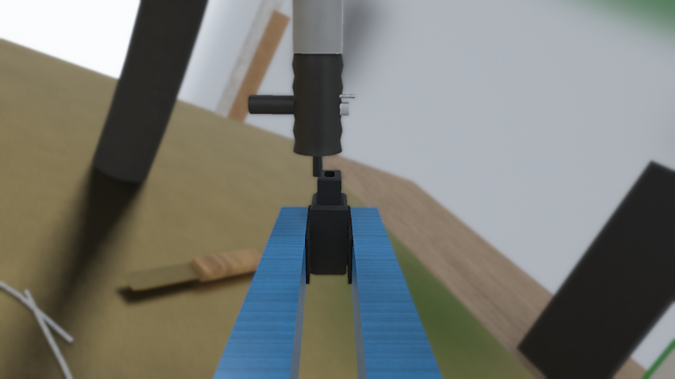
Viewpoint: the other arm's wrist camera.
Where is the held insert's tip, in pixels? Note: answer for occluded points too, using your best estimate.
(317, 174)
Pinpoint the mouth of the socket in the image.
(329, 174)
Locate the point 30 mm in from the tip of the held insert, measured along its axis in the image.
(317, 23)
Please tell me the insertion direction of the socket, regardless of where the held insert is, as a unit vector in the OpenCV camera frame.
[-0.01, 0.96, 0.28]
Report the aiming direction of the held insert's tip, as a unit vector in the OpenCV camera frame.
[-0.01, 0.96, 0.28]
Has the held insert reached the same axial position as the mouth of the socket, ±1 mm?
No
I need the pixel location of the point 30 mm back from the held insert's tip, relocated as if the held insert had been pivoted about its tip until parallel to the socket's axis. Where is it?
(317, 23)
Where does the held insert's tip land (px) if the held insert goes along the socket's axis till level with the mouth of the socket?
(317, 189)
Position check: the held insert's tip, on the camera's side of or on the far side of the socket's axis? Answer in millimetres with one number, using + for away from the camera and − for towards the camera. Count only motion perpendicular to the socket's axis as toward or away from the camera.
-13
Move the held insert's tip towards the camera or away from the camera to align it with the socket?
Away
